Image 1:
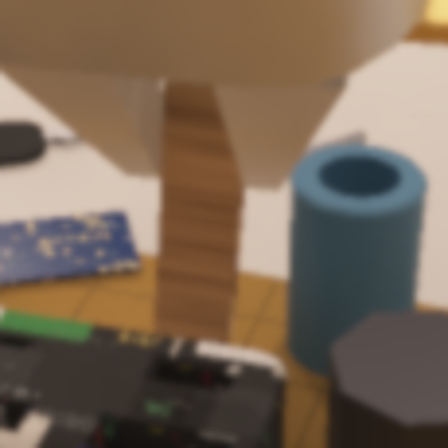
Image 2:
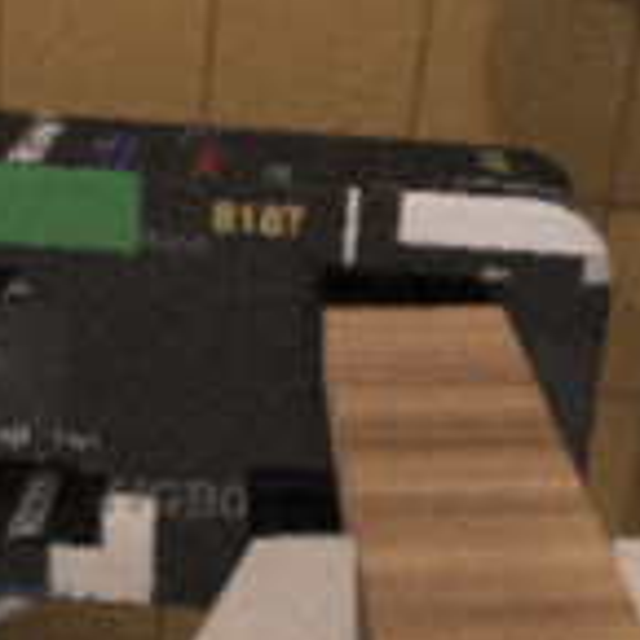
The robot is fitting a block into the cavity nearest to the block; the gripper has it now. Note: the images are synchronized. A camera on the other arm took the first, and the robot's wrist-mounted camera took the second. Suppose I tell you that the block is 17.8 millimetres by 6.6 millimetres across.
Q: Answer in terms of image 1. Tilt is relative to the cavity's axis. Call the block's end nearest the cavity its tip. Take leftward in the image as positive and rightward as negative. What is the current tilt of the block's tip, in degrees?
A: 4°

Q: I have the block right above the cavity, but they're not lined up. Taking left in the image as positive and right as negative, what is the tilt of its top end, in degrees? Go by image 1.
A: -4°

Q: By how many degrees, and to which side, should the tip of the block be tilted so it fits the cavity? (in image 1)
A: 4° to the right

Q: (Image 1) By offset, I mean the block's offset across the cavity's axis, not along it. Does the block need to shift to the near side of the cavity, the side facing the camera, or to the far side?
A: near

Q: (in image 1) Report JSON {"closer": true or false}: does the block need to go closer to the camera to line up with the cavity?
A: {"closer": true}

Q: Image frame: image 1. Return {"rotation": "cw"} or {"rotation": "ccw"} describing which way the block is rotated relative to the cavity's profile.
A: {"rotation": "ccw"}
